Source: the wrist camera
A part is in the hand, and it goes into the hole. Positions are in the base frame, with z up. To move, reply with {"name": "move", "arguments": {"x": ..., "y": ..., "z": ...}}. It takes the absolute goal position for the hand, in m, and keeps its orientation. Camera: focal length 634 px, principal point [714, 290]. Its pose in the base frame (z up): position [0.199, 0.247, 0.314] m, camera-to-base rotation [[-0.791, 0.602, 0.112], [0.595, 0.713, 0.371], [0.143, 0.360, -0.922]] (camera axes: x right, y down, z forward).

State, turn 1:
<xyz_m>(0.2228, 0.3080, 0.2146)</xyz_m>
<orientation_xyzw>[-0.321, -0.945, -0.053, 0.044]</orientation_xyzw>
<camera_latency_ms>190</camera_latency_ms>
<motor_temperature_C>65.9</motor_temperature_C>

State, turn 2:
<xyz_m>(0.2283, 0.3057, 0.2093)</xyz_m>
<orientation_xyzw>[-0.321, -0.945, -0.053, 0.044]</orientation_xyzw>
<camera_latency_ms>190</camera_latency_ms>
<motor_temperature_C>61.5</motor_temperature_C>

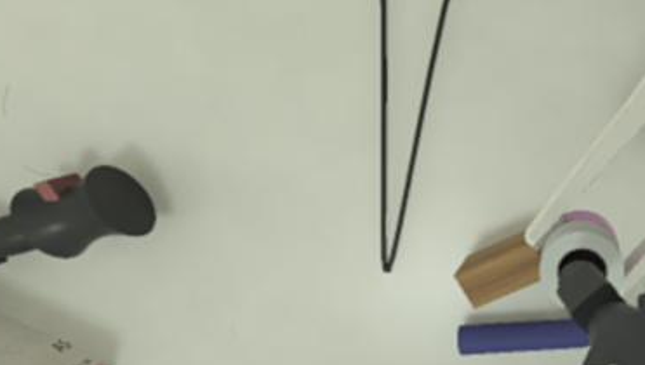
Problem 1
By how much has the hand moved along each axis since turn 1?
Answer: (0.0055, -0.0023, -0.0053)
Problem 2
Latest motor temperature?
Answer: 61.5 C
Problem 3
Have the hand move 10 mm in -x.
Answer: {"name": "move", "arguments": {"x": 0.2183, "y": 0.3057, "z": 0.2093}}
